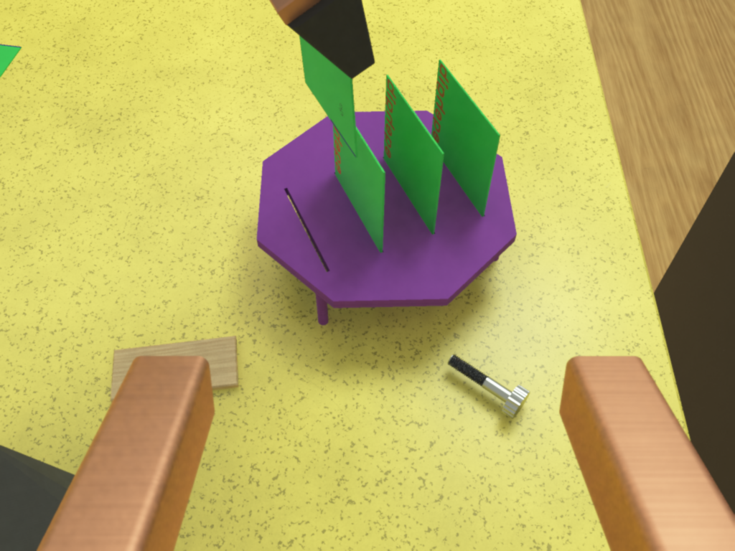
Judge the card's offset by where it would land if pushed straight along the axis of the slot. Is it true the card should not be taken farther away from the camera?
Yes
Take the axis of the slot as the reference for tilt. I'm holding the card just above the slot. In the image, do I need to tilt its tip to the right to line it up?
No
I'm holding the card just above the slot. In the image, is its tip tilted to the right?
Yes
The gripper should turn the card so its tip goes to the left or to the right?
So the tip goes to the left.
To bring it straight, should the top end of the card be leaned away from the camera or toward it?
Lean it 5 degrees toward the camera.
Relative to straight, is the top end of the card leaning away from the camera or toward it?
It leans 5 degrees away from the camera.
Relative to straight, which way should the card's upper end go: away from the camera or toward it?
Its upper end should go toward the camera.
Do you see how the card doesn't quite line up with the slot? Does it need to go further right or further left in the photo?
It needs to go further left.
